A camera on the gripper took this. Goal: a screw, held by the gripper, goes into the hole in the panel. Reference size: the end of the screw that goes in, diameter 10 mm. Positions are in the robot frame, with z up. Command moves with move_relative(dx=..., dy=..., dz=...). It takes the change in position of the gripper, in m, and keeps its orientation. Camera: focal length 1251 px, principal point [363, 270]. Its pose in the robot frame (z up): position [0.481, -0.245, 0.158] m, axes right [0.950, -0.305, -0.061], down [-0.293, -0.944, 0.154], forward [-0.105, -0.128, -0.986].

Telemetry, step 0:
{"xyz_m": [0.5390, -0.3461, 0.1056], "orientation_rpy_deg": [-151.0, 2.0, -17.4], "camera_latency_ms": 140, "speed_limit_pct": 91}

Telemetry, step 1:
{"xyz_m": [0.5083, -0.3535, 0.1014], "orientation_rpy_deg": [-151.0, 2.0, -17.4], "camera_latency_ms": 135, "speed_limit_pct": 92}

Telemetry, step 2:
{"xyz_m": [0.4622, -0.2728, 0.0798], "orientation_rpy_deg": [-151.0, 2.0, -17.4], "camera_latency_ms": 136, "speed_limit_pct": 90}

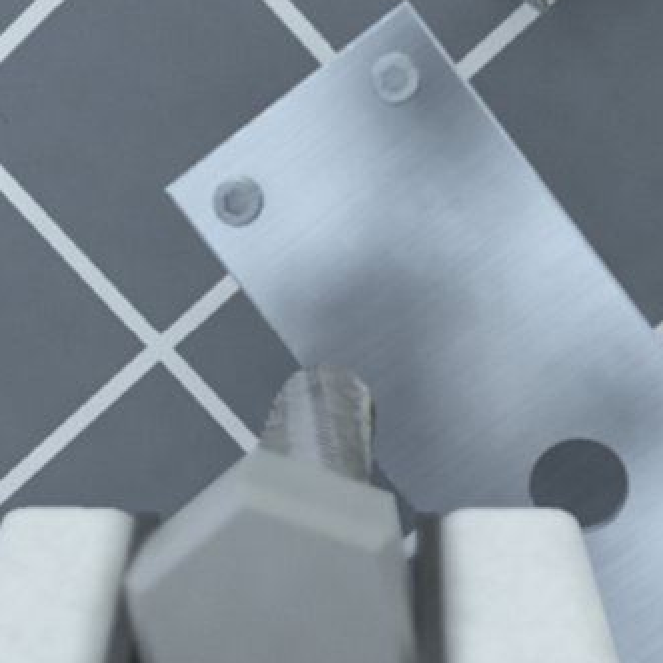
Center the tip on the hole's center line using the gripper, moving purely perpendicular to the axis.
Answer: move_relative(dx=0.0215, dy=-0.0167, dz=0.0000)
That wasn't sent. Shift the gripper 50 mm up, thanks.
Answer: move_relative(dx=0.0000, dy=0.0000, dz=0.0500)
